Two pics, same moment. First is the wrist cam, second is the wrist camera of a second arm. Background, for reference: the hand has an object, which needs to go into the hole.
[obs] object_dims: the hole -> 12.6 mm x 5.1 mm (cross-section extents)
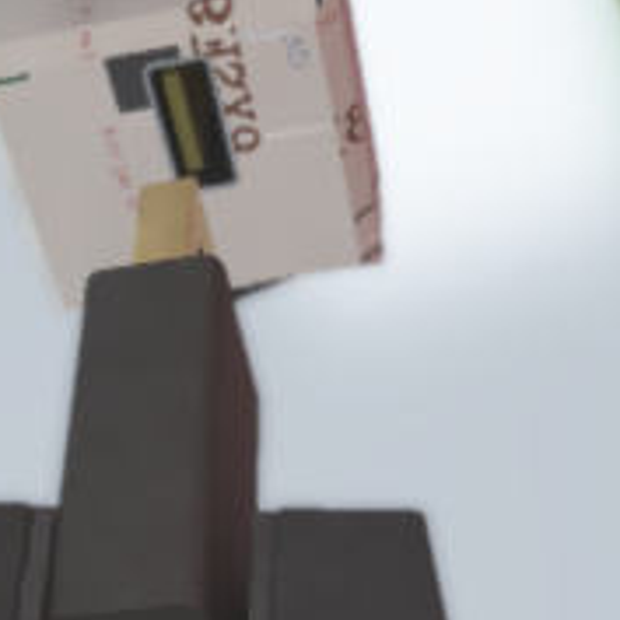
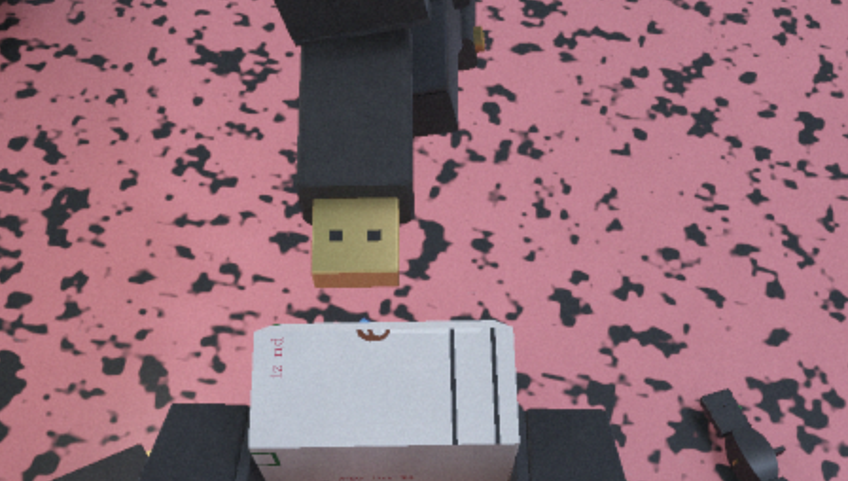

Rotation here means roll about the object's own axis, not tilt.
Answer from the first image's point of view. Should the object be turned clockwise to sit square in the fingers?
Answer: Yes
